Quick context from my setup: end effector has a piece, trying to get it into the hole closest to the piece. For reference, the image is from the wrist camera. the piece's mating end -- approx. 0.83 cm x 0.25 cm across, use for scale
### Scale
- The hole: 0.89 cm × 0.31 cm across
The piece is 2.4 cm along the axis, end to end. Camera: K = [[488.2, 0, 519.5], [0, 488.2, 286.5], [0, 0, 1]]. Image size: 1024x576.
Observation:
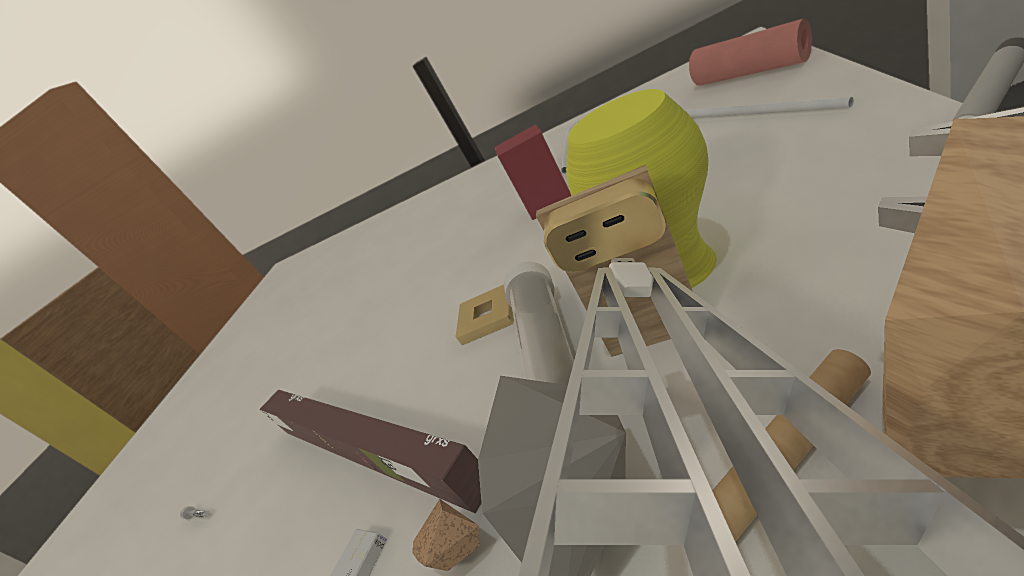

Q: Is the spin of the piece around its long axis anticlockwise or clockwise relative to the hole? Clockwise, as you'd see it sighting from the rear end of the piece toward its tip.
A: clockwise
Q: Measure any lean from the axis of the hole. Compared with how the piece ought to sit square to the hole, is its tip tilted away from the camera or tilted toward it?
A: Away from the camera
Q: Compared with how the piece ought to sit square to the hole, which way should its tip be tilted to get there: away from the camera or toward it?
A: Toward it
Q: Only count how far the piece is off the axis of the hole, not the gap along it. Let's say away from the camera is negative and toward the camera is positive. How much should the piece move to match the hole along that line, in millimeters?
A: +3.2 mm
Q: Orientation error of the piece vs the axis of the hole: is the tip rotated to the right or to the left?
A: left
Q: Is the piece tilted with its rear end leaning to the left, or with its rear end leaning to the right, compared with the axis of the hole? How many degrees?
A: right, 6 degrees
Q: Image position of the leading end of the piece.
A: (622, 261)
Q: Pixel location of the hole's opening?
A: (613, 221)
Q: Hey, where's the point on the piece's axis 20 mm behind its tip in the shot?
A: (634, 285)
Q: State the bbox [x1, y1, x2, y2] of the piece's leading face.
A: [611, 257, 634, 264]
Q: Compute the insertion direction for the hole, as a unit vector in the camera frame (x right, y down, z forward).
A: [0.06, -0.59, 0.81]
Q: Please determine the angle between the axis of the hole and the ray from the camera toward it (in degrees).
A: 29 degrees
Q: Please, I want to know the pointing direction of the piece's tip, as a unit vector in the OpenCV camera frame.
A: [0.00, -0.44, 0.90]
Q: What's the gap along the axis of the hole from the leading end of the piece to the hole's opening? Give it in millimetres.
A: 23.6 mm
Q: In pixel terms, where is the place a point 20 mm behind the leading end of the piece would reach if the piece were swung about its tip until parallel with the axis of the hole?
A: (629, 295)
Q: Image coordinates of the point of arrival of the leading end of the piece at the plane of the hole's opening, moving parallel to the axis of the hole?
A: (616, 228)
